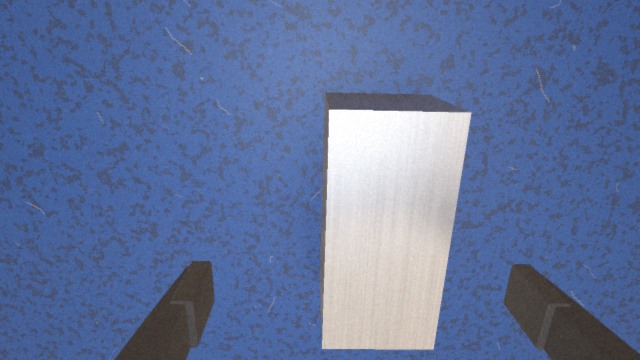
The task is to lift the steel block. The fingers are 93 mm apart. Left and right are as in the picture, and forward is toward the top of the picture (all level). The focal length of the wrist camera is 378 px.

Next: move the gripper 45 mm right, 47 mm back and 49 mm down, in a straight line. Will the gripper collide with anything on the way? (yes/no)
yes
